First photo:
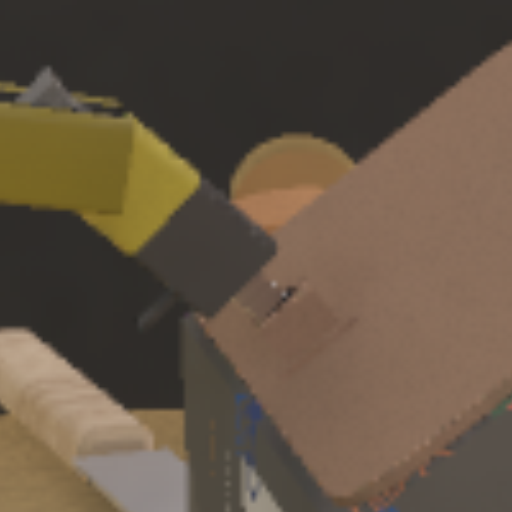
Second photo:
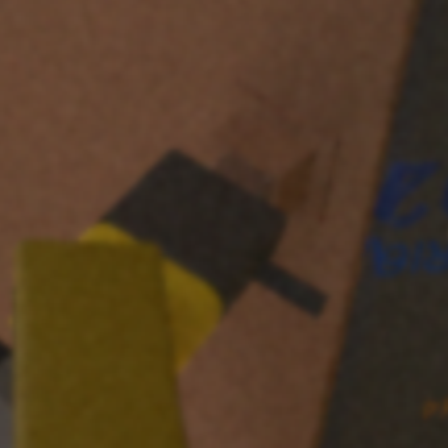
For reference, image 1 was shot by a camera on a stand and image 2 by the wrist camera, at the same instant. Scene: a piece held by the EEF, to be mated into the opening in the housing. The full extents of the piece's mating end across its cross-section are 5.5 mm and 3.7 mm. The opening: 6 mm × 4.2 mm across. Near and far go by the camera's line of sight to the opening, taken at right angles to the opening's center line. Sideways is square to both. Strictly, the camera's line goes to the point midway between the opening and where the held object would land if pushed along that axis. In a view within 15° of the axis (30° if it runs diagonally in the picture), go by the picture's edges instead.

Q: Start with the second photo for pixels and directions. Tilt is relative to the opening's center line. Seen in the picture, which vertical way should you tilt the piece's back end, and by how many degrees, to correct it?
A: Up, 6°
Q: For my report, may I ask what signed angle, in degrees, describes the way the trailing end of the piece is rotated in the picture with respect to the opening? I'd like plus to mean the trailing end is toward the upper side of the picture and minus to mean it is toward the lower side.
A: -6°
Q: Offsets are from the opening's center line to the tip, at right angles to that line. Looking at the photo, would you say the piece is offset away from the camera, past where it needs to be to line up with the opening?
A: No
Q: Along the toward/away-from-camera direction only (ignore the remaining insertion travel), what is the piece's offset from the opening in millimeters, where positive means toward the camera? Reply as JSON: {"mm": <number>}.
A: {"mm": 3.0}
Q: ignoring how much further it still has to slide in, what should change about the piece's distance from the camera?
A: make it farther
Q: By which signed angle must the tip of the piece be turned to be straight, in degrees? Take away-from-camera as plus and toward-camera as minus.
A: -10°
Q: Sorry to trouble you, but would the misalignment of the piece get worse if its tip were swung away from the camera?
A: Yes
